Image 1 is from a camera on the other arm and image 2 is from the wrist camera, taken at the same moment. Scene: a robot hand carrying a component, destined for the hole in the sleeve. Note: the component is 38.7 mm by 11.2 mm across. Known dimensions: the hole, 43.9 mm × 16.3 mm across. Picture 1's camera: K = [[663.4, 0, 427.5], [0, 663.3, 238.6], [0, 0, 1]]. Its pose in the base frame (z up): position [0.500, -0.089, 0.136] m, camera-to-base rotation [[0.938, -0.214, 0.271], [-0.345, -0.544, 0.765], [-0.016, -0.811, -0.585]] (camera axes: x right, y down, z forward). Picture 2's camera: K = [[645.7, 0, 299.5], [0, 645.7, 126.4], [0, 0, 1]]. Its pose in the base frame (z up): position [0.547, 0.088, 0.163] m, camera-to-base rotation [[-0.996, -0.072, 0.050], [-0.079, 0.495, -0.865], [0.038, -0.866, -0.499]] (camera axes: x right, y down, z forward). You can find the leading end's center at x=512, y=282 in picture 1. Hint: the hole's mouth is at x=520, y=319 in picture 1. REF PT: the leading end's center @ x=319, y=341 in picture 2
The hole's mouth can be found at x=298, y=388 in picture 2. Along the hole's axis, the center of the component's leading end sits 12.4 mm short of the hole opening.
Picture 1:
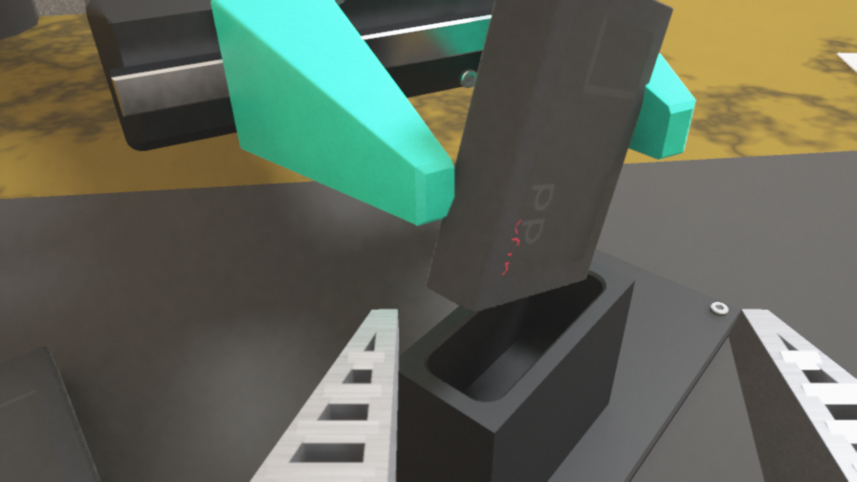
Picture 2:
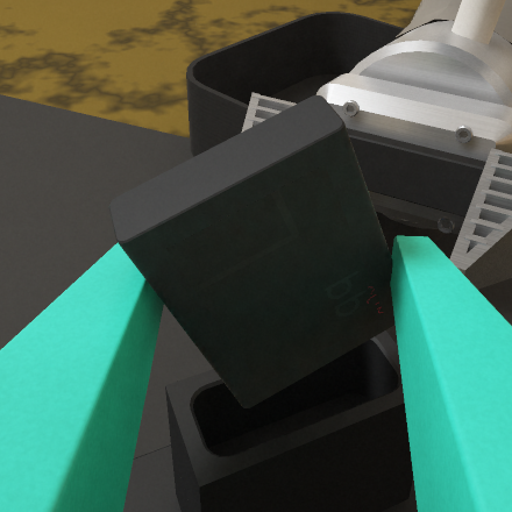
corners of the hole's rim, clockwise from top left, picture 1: x=417, y=363, x=544, y=252, x=610, y=281, x=489, y=407
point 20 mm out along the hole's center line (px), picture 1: x=528, y=237
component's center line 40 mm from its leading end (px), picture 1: x=575, y=63
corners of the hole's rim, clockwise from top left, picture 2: x=187, y=393, x=368, y=330, x=406, y=383, x=212, y=461
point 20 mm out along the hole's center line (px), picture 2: x=302, y=321
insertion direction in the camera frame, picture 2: [-0.04, 0.87, 0.50]
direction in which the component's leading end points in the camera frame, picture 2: [0.30, 0.73, 0.61]
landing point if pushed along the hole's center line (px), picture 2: x=316, y=381
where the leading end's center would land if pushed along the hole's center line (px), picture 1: x=509, y=331
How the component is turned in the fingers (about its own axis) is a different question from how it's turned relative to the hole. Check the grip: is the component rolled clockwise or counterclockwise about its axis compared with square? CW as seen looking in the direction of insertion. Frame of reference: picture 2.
counterclockwise
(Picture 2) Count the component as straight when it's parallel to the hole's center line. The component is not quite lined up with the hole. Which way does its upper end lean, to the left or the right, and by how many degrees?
To the left, 18.9°
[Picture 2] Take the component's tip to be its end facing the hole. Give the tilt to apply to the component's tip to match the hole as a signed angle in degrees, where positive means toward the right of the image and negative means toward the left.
-18.9°
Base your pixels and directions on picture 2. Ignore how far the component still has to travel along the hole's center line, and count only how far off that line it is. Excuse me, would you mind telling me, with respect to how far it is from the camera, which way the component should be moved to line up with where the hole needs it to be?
Nearer the camera
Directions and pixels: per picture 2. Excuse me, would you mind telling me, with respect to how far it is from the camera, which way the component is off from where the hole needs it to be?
Too far from the camera
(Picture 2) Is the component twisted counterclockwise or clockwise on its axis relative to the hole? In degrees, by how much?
clockwise, 3.8°
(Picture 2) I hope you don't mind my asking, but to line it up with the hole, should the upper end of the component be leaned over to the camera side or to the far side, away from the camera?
Far side
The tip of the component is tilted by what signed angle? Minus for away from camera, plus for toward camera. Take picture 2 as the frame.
-11.4°
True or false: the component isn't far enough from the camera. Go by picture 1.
True
